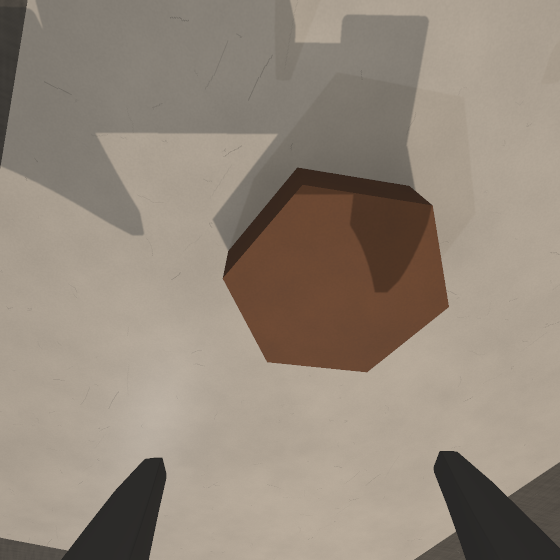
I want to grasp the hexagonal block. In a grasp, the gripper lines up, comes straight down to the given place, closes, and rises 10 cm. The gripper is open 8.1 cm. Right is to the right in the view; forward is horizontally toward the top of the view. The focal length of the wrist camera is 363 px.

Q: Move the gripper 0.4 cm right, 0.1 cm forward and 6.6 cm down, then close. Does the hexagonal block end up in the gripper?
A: No.

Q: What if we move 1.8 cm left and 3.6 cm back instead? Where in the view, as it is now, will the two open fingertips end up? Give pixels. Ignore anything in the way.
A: (130, 530) and (364, 523)

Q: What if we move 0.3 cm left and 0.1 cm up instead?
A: (154, 470) and (429, 463)

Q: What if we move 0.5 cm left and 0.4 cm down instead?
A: (150, 453) and (414, 446)

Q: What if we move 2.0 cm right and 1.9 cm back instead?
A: (236, 499) and (483, 492)

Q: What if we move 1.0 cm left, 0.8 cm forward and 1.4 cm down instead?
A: (137, 409) and (393, 404)
